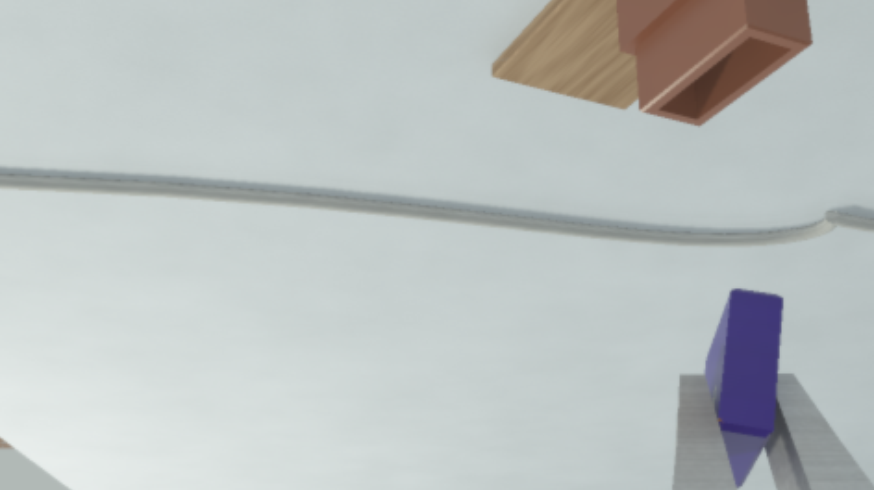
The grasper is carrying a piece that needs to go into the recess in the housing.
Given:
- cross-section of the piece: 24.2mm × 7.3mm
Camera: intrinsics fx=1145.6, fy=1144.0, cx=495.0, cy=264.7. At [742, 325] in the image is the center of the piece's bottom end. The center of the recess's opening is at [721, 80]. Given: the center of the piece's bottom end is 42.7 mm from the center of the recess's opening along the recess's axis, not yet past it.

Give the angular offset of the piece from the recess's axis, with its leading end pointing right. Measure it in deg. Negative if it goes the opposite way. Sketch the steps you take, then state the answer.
Leading end at [742, 325]
20 mm back along its center line: [731, 450]
If it were straight, that would be at [755, 457]
The difference has a component of 23.6 px left
At about 7.15 px/mm, that's 23.6 / 7.15 = 3.3 mm
Its rear end leans asin(3.3 / 20) = 9° that way, so its leading end points right
Answer: 9
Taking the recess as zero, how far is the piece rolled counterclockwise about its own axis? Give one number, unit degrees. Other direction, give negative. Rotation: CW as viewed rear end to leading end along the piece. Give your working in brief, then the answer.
Across its leading end, its midline runs from [724, 322] to [761, 328]
Matched to the recess, that would run from [727, 318] to [757, 331]
So it's rolled about 28° counterclockwise
Answer: 28
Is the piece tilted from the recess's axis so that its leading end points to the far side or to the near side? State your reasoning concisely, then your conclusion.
If it were straight, the piece would be seen about 72° from end-on
It's seen about 63° from end-on
Its rear end leans 72 - 63 = 9° to the near side, so its leading end points to the far side
Answer: far side
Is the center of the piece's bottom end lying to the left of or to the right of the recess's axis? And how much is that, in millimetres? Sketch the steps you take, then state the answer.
Leading end at [742, 325], recess at [721, 80]
Gap along the axis ≈ 42.7 mm
Pushed straight in, it lands at [718, 78]
Its miss has a component of 2.9 px left
Scale that way ≈ 6.23 px/mm
Offset = 2.9 / 6.23 = 0.5 mm
Answer: left, 0.5 mm
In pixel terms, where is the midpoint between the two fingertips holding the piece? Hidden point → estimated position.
[731, 398]
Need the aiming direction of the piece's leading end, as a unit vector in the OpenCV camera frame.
[0.18, -0.87, 0.46]
